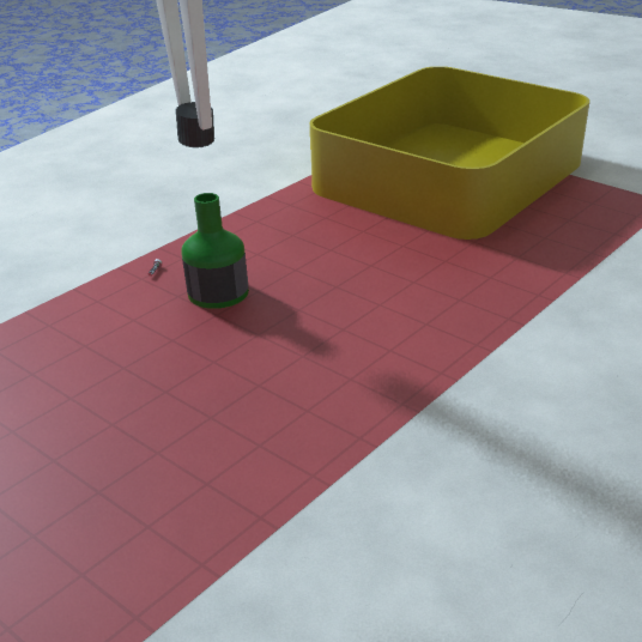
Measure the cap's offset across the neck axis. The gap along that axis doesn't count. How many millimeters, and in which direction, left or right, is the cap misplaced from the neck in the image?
1.4 mm, left

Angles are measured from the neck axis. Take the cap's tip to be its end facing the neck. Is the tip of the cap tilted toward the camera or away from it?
away
